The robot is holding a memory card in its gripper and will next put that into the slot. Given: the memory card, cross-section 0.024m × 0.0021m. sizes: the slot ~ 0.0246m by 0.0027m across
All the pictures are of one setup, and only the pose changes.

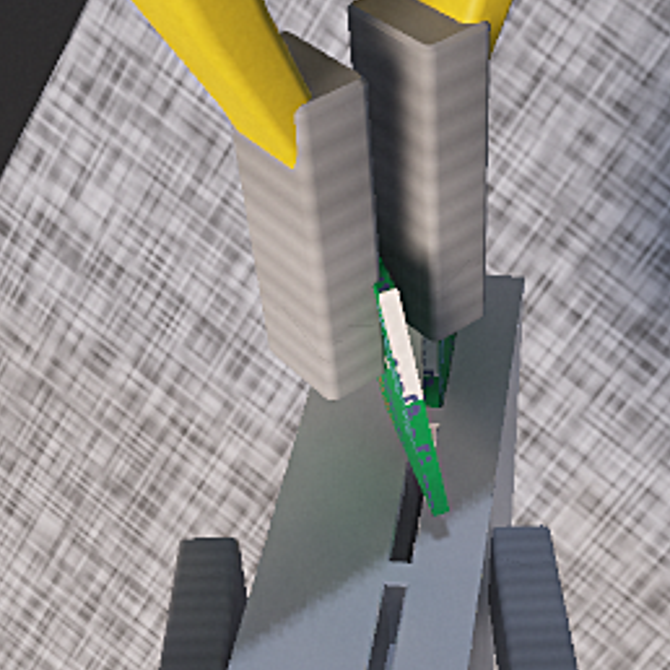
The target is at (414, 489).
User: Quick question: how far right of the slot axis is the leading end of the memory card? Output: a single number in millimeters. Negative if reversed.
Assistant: 0.4
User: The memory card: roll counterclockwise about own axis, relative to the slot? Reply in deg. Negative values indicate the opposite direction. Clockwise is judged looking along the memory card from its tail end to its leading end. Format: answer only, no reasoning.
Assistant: 24.5
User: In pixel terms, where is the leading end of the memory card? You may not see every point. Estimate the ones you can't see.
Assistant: (416, 457)
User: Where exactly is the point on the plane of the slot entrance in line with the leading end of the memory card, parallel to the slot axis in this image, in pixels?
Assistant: (417, 479)

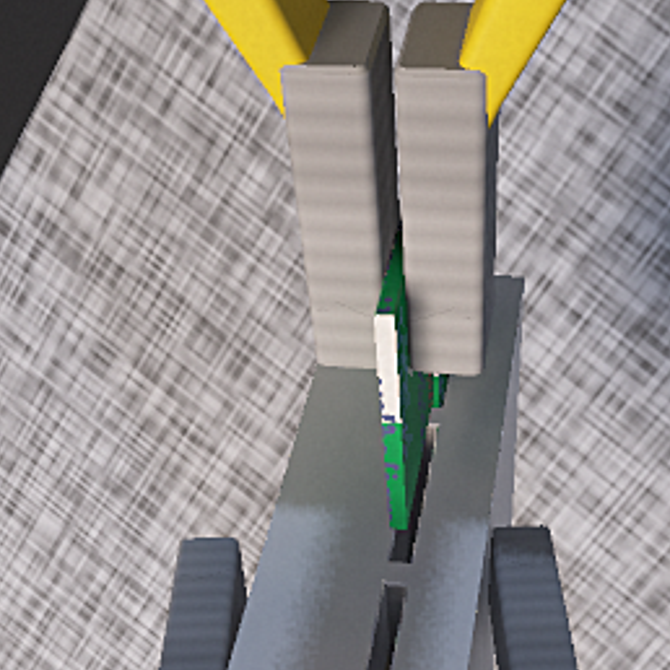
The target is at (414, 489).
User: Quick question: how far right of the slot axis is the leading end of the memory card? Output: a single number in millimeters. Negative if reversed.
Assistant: 0.0
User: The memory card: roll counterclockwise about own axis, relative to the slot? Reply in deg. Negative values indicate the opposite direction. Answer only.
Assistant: 0.0
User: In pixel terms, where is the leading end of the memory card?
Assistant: (413, 460)
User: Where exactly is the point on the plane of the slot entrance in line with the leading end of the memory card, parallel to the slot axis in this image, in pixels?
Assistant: (414, 489)

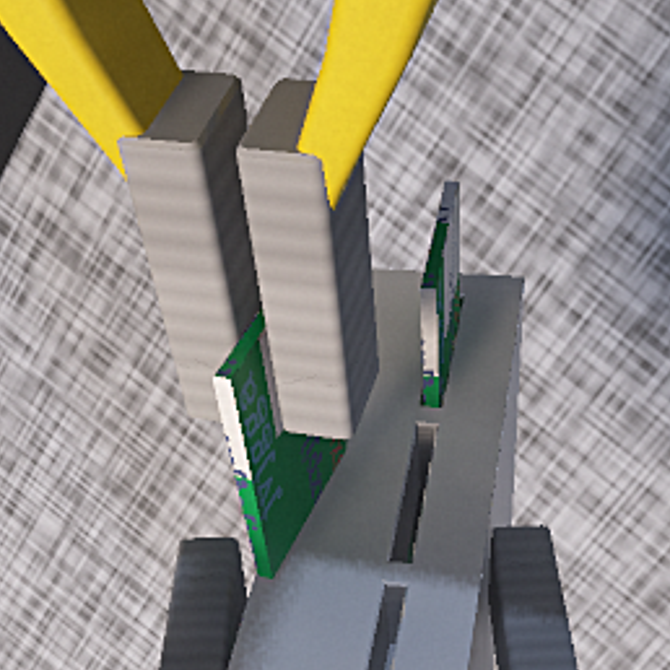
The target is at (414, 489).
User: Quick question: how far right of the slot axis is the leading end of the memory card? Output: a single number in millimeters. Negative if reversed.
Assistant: -14.6
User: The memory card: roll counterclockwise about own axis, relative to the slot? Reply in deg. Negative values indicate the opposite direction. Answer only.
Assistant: -12.3
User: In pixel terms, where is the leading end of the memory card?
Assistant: (304, 510)
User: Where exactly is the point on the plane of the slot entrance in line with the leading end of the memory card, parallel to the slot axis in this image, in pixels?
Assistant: (305, 517)

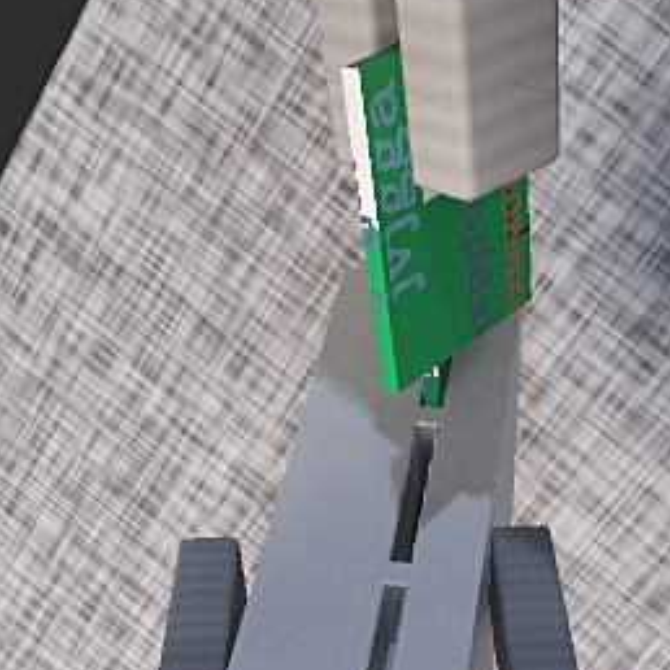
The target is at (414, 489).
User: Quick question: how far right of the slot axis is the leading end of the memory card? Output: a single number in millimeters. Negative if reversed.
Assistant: 6.1
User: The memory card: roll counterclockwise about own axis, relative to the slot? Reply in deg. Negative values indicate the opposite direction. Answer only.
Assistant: -30.7
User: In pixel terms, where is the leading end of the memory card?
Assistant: (461, 343)
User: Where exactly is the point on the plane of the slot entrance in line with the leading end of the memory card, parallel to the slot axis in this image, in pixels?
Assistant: (461, 506)

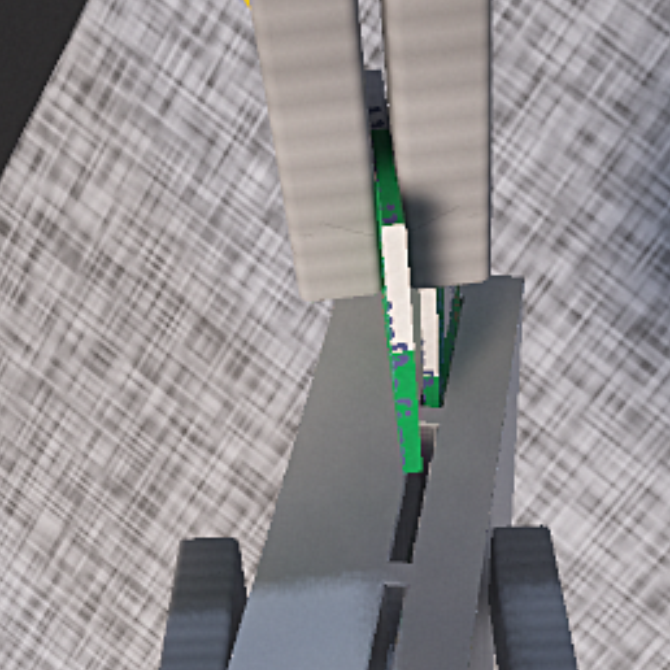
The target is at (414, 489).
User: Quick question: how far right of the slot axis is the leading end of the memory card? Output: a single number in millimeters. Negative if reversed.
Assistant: -0.9
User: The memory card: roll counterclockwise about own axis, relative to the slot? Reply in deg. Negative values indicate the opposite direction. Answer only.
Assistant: 14.0
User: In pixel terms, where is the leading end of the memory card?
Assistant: (402, 394)
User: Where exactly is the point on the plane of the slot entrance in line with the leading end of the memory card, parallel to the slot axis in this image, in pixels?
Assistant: (409, 516)

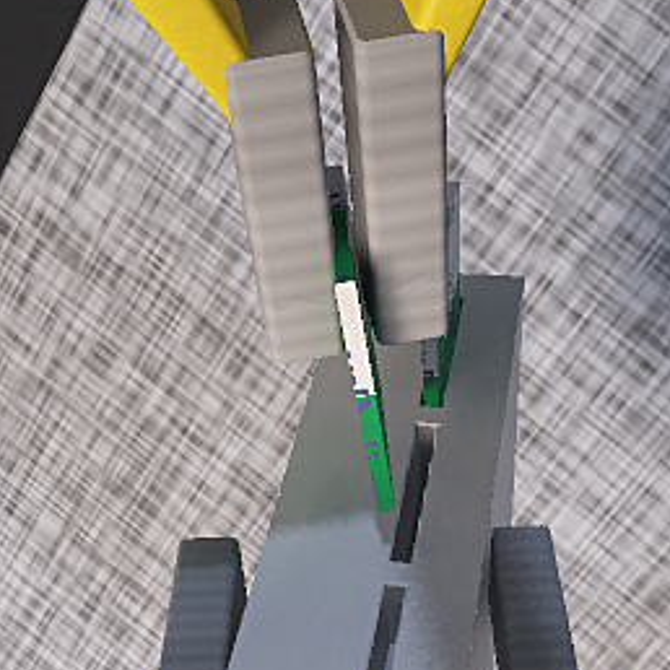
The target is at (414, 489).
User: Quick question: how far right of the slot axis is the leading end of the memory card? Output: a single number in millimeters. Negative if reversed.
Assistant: -4.1
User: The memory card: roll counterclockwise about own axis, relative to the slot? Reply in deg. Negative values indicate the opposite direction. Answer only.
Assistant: 13.9
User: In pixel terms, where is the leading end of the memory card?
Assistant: (379, 447)
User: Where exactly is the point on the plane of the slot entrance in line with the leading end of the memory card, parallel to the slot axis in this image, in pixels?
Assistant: (382, 482)

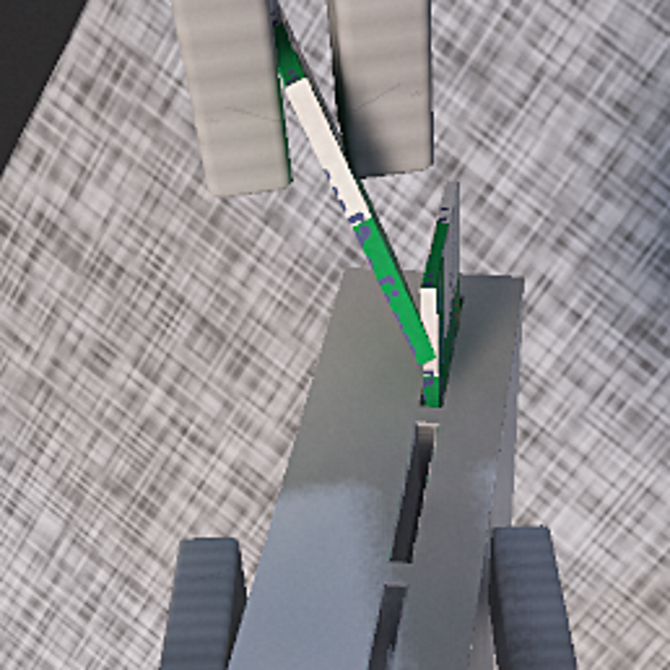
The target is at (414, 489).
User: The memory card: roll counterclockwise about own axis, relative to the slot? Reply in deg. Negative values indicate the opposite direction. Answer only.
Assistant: 21.8
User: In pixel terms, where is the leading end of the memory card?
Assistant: (405, 304)
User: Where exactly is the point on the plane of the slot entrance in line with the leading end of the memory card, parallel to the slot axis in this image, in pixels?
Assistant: (414, 477)

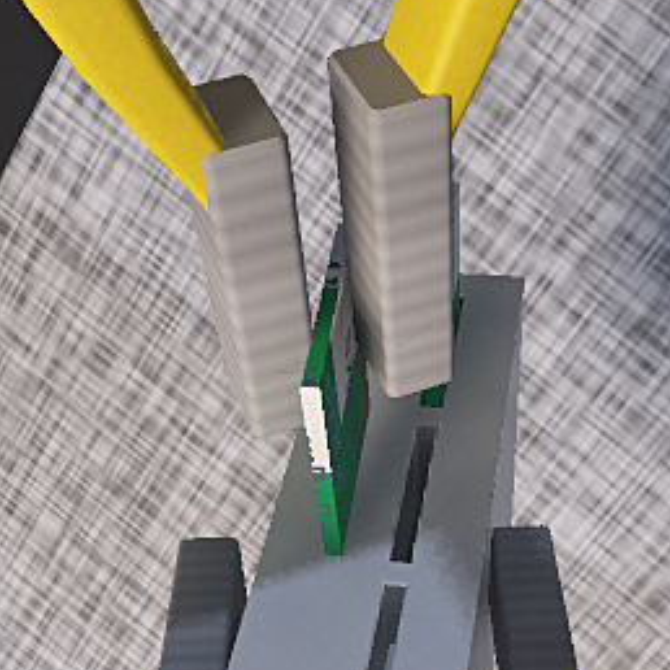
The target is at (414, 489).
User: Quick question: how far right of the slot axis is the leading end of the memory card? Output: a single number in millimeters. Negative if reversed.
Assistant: -8.5
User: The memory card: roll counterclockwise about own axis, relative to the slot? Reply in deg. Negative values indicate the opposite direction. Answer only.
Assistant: 0.7
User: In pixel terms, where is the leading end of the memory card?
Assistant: (348, 479)
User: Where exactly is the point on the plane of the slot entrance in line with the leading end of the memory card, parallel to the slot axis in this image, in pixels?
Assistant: (349, 488)
